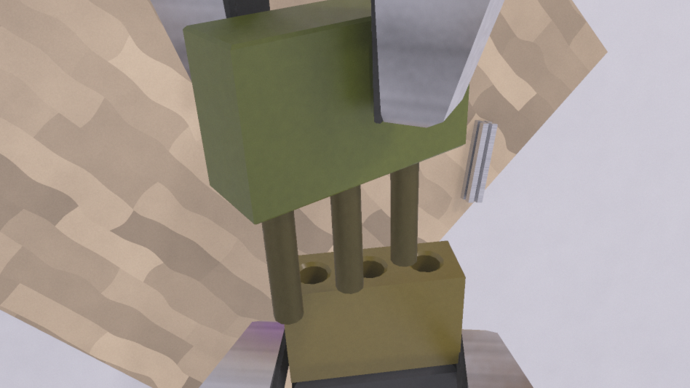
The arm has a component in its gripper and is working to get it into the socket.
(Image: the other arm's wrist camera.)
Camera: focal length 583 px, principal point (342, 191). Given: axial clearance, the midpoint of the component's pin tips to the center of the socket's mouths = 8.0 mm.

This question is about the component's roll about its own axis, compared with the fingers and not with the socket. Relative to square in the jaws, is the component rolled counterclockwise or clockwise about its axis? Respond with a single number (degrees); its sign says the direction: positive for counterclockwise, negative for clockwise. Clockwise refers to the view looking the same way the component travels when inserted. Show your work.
Across its leading end, its midline runs from (277, 320) to (413, 254)
Square in the fingers, that would run from (309, 339) to (382, 241)
So it's rolled about 28° clockwise
Answer: -28

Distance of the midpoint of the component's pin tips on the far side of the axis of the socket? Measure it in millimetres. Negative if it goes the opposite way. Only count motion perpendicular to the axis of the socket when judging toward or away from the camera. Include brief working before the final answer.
Leading end at (349, 285), socket at (369, 266)
Gap along the axis ≈ 8.0 mm
Pushed straight in, it lands at (352, 338)
Its miss has a component of 71.0 px towards the camera
Scale that way ≈ 4.97 px/mm
Offset = 71.0 / 4.97 = 14.3 mm
Answer: -14.3

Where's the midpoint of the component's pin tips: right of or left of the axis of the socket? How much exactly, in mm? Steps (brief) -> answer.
Leading end at (349, 285), socket at (369, 266)
Gap along the axis ≈ 8.0 mm
Pushed straight in, it lands at (352, 338)
Its miss has a component of 19.4 px left
Scale that way ≈ 7.69 px/mm
Offset = 19.4 / 7.69 = 2.5 mm
Answer: 2.5 mm left

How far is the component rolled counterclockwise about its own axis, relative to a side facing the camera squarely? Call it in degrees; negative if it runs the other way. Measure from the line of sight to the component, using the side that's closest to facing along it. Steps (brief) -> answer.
Across its leading end, its midline runs from (277, 320) to (413, 254)
Square to the camera, that would run from (266, 288) to (433, 281)
So it's rolled about 34° counterclockwise
Answer: 34

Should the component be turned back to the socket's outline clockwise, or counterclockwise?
clockwise

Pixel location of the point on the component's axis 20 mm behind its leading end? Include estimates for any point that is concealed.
(342, 119)

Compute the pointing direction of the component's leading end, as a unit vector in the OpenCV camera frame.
[0.04, 0.87, 0.48]
